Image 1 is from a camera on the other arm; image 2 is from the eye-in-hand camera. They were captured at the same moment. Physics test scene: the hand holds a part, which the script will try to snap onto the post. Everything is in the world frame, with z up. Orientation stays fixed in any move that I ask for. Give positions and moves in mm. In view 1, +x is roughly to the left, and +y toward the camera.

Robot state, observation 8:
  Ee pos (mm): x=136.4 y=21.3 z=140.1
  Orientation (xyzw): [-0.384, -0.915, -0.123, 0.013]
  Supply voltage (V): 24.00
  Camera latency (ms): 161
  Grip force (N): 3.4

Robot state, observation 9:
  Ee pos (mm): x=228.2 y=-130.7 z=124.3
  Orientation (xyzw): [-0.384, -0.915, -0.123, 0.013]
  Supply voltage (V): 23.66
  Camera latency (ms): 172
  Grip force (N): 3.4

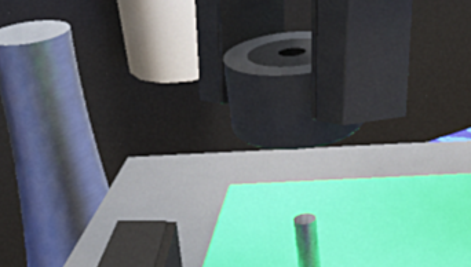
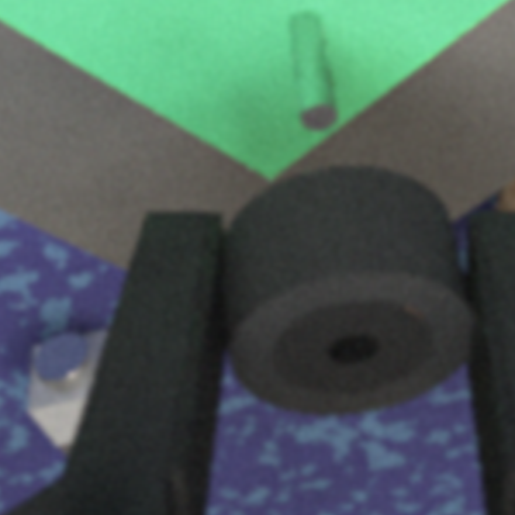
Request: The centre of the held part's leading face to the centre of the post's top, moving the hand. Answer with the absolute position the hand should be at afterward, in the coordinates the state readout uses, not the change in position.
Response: x=229.0 y=-129.9 z=101.7

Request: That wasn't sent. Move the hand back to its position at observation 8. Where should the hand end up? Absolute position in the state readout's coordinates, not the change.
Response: x=136.4 y=21.3 z=140.1

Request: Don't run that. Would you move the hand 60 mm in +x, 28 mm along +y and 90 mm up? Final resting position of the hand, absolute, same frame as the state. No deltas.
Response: x=288.2 y=-102.7 z=214.3
